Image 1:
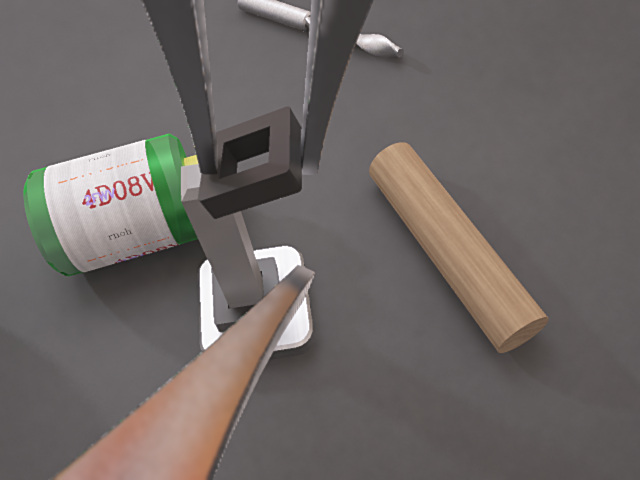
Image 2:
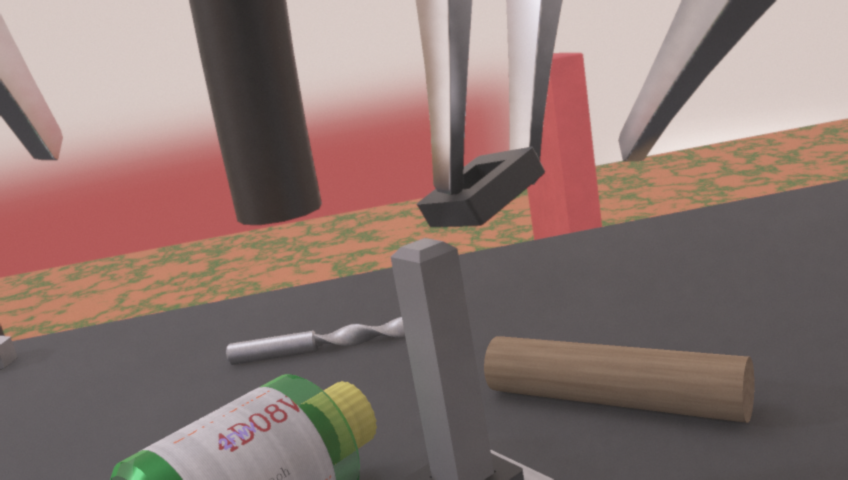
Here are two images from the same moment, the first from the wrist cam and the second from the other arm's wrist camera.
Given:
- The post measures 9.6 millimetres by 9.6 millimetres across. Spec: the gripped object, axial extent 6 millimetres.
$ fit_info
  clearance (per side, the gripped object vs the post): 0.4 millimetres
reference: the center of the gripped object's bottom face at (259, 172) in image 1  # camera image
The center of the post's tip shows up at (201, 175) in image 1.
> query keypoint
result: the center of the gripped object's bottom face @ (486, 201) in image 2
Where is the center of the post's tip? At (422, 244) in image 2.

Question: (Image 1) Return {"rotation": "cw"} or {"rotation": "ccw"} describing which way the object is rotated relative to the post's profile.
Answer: {"rotation": "cw"}
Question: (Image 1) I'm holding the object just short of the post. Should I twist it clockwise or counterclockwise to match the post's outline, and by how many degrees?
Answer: Counterclockwise, 5 degrees.
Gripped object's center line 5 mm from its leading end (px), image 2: (474, 179)
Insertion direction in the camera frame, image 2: [0.17, 0.95, 0.26]
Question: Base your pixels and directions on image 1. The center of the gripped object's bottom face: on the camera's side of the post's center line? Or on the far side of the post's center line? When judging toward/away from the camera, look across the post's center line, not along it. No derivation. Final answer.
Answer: Camera's side
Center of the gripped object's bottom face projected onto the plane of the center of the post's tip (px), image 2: (490, 228)
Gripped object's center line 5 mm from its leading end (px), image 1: (247, 155)
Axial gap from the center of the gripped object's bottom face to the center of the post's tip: 6 mm
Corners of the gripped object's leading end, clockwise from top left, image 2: (428, 228), (490, 179), (548, 171), (481, 227)
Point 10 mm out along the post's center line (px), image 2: (413, 194)
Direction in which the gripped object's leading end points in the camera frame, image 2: [0.49, 0.82, 0.29]
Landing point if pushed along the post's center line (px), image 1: (263, 189)
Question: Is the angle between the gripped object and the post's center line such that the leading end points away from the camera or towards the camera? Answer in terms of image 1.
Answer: Towards
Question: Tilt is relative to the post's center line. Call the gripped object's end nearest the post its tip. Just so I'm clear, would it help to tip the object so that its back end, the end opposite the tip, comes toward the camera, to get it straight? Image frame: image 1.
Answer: Yes
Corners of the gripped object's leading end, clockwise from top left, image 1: (221, 155), (302, 126), (302, 192), (213, 221)
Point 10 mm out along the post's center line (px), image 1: (189, 143)
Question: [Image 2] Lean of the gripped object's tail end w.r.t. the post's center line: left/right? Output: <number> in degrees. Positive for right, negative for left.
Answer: -20
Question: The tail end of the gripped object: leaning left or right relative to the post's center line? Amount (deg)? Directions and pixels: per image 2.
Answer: Left, 20°
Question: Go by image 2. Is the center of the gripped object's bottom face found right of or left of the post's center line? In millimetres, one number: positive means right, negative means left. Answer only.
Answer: 14
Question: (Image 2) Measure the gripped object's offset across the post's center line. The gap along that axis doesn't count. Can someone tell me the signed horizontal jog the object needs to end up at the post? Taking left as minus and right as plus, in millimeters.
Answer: -14 mm
